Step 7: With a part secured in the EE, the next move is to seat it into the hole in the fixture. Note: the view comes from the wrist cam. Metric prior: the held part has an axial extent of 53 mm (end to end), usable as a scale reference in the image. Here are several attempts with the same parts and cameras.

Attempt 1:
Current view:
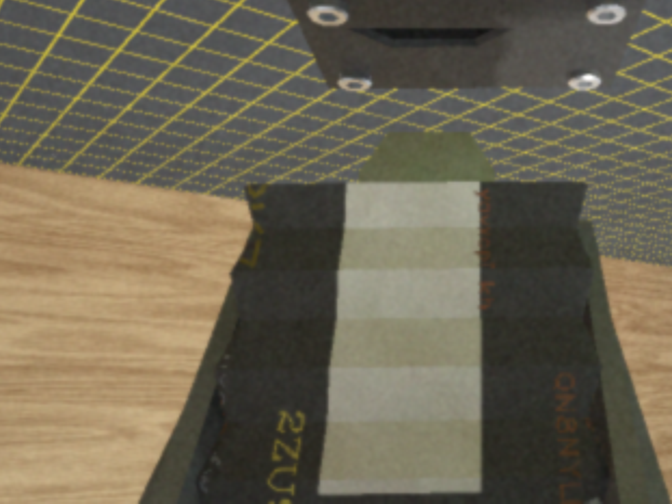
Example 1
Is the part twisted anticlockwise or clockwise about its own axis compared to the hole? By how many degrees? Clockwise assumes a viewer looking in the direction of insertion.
0 deg

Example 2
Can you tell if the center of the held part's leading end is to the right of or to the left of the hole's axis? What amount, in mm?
0 mm

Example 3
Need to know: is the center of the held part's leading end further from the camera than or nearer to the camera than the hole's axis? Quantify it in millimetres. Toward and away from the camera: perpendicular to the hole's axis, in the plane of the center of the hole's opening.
0 mm
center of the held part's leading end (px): [429, 134]
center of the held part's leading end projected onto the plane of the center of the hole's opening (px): [432, 37]

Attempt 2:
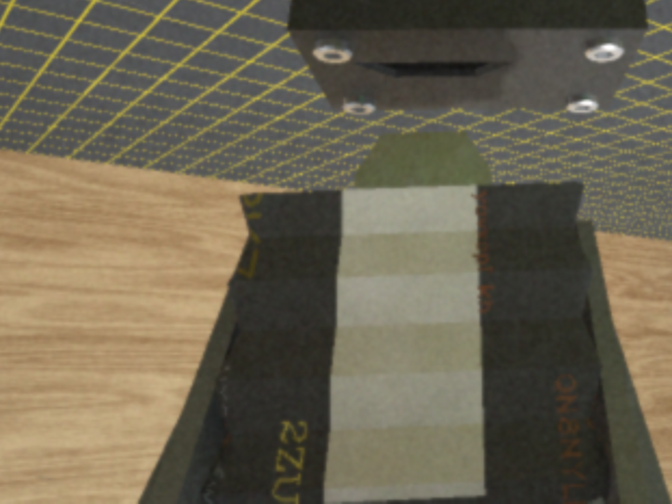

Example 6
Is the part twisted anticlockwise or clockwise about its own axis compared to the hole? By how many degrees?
0 deg

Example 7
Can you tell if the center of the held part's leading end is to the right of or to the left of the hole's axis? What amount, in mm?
left, 1 mm

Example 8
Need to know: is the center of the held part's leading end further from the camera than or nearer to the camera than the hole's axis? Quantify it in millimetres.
nearer, 6 mm
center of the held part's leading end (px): [424, 134]
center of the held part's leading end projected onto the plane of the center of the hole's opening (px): [426, 55]

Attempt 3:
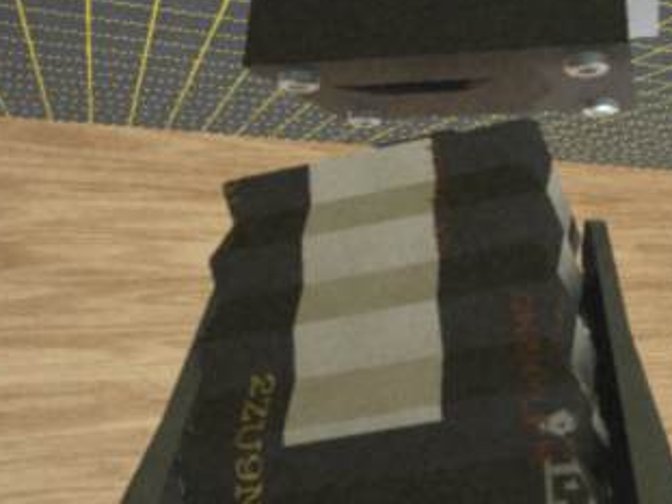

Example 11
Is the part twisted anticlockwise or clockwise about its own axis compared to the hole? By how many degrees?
anticlockwise, 1 deg

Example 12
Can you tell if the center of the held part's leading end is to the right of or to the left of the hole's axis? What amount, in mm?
0 mm

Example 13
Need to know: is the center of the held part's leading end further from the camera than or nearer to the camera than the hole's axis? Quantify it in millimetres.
further, 3 mm
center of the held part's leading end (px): [418, 140]
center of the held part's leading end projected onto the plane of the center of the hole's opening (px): [420, 93]

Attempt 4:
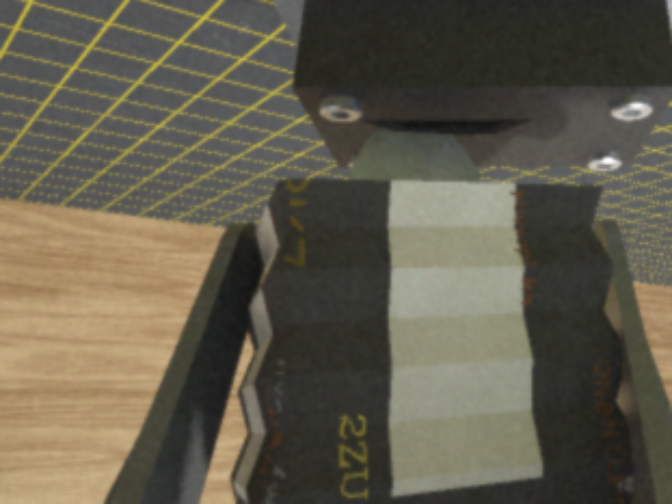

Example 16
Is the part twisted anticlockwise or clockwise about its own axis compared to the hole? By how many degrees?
clockwise, 20 deg

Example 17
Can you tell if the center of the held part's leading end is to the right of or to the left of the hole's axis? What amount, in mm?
left, 5 mm

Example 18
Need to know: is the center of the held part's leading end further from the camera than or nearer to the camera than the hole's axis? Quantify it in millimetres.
nearer, 3 mm
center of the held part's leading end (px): [412, 135]
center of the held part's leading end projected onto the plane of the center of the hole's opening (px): [413, 120]

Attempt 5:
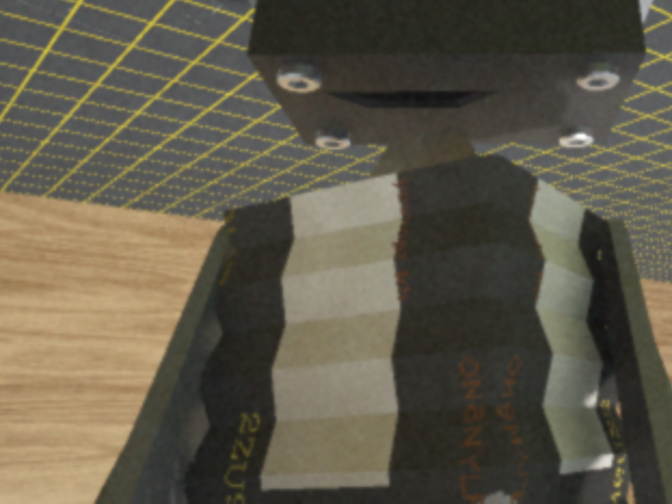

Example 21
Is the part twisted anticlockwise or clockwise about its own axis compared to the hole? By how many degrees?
anticlockwise, 28 deg

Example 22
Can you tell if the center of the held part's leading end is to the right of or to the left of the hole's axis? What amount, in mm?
right, 2 mm

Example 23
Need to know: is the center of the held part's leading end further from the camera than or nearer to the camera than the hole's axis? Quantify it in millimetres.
further, 2 mm
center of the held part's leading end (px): [427, 135]
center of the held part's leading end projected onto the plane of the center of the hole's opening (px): [428, 105]

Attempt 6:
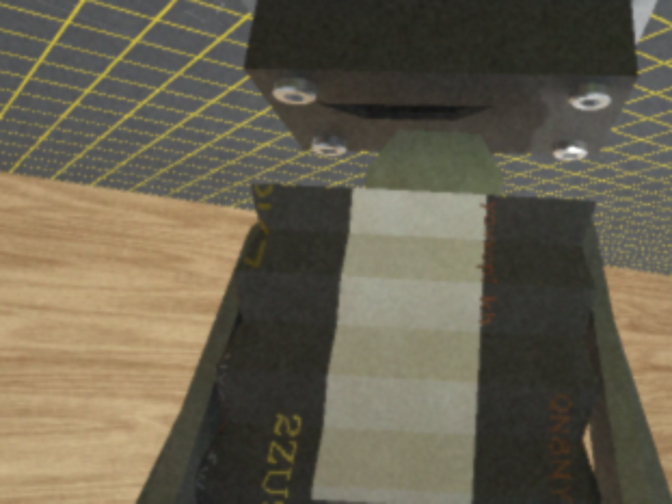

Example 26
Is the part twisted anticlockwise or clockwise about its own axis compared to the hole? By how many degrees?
0 deg

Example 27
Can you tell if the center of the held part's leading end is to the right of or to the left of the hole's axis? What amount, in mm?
right, 5 mm

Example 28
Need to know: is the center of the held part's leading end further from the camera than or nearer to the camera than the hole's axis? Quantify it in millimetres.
nearer, 1 mm
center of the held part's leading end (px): [439, 134]
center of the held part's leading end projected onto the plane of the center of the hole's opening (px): [440, 110]

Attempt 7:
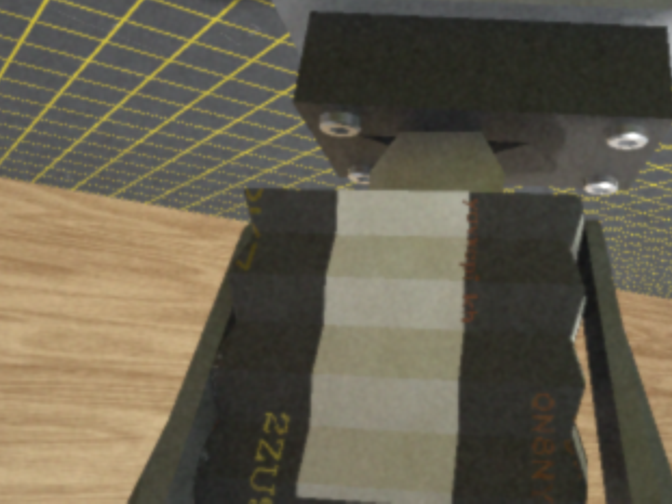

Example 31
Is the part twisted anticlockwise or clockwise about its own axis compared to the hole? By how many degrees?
anticlockwise, 7 deg

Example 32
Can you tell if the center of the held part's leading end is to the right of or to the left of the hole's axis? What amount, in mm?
left, 1 mm

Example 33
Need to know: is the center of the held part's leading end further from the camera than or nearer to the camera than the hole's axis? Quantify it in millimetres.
nearer, 6 mm
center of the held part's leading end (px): [442, 134]
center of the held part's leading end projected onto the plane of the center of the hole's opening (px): [442, 132]

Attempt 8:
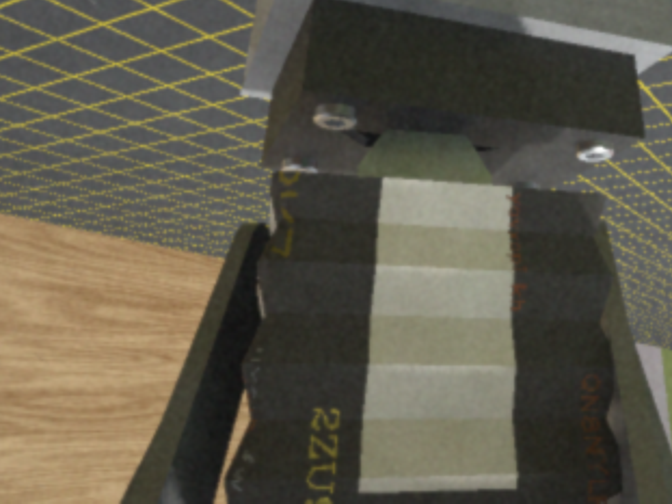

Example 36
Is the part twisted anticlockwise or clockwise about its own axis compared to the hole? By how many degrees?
anticlockwise, 8 deg

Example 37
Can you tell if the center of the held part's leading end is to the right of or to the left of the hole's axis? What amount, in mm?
right, 2 mm

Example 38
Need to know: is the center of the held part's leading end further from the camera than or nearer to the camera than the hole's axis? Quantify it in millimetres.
nearer, 6 mm
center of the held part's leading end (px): [425, 134]
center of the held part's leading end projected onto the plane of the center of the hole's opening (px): [425, 133]
